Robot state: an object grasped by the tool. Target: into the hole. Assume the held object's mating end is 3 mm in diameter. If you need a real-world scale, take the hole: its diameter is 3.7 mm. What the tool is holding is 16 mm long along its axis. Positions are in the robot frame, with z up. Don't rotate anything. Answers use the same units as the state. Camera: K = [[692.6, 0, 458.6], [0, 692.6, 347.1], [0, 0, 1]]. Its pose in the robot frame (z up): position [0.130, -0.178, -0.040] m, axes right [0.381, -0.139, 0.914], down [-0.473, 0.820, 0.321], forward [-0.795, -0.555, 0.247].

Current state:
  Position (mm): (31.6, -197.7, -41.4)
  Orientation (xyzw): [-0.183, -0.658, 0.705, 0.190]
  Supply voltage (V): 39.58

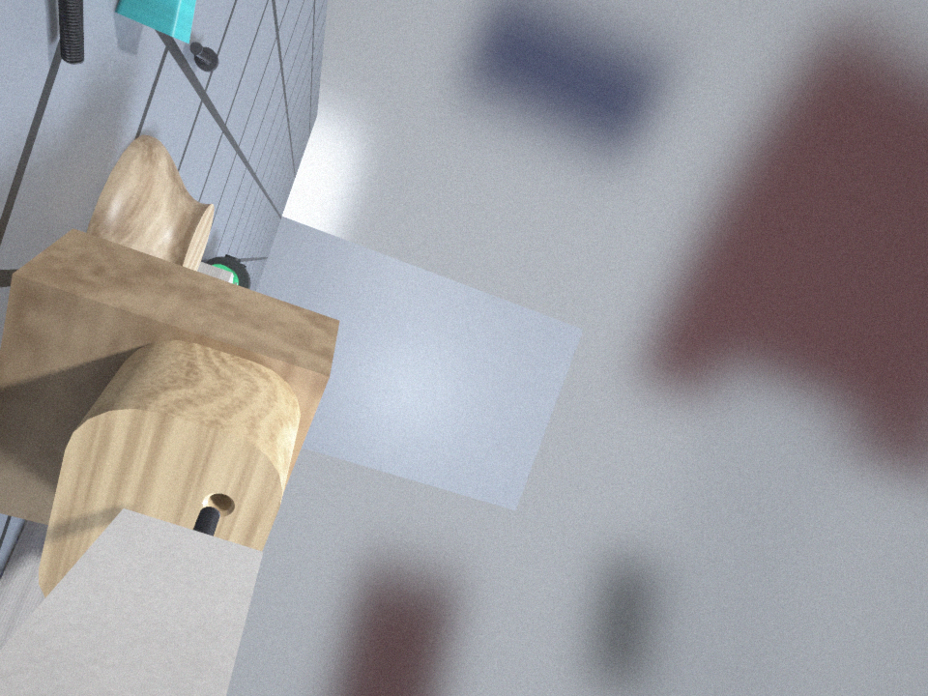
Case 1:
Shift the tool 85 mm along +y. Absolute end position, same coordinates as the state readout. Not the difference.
(31.6, -112.7, -41.4)
